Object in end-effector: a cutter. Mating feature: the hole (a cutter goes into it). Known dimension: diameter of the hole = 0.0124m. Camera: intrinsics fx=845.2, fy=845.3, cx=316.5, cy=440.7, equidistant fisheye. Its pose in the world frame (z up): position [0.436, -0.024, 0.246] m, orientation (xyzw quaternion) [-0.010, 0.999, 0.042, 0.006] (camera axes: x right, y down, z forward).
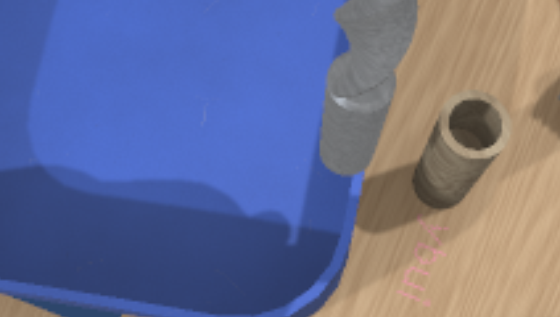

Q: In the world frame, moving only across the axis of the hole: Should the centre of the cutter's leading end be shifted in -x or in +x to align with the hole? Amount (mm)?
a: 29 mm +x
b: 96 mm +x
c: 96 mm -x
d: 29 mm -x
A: d
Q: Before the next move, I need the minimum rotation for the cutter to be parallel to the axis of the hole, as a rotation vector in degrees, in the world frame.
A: [-2, 2, 0]
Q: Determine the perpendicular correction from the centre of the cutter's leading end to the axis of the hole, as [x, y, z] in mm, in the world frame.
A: [-29.1, -8.3, 0.0]
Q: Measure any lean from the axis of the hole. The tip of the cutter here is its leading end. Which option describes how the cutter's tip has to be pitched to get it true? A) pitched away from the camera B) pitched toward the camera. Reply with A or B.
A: A
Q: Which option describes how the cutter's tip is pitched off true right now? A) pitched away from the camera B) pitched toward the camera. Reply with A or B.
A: B
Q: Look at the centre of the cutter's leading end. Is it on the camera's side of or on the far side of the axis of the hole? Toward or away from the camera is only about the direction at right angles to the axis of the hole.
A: camera's side
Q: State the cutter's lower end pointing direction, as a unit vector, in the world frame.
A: [0.04, 0.03, -1.00]
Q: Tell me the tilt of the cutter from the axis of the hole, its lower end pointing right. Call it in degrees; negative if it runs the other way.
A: -1
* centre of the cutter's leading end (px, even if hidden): (346, 151)
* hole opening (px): (475, 124)
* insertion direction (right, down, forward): [0.01, -0.08, 1.00]
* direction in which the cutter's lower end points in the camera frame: [-0.03, -0.06, 1.00]
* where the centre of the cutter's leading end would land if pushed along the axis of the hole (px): (346, 153)
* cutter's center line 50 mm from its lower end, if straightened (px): (353, 74)
